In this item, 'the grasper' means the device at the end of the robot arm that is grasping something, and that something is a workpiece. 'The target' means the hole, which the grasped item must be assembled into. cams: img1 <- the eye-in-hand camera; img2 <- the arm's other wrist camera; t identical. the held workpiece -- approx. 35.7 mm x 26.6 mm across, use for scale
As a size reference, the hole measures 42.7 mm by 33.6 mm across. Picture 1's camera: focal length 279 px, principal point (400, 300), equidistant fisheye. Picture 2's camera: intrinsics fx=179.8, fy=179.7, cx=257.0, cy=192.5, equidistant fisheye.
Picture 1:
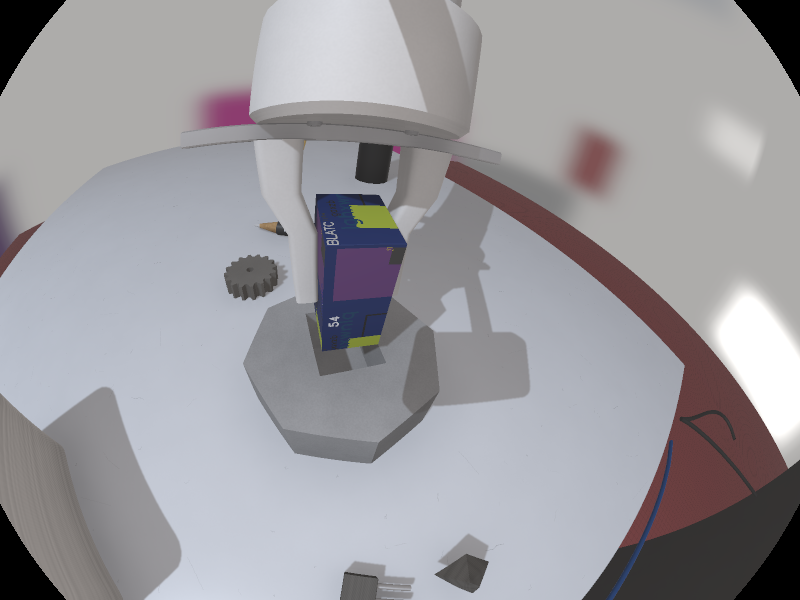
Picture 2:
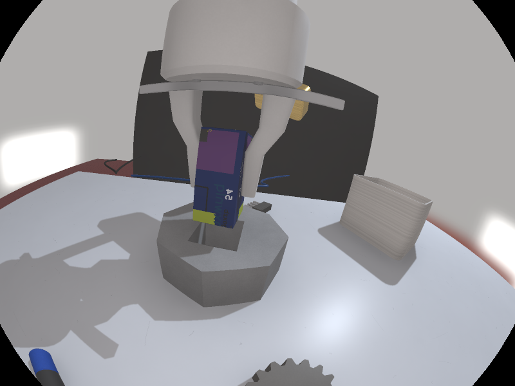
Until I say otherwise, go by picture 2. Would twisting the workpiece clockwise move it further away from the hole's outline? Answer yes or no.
Yes

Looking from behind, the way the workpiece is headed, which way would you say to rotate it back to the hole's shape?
Counterclockwise.

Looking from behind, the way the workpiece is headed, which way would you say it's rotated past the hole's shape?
Clockwise.

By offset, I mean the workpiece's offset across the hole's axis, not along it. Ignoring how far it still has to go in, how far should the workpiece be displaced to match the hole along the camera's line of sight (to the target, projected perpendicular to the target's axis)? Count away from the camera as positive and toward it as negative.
+1 mm

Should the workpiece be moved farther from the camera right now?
Yes

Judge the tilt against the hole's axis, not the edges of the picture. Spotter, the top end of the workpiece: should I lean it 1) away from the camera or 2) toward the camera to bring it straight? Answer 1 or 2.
2

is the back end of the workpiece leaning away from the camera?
yes
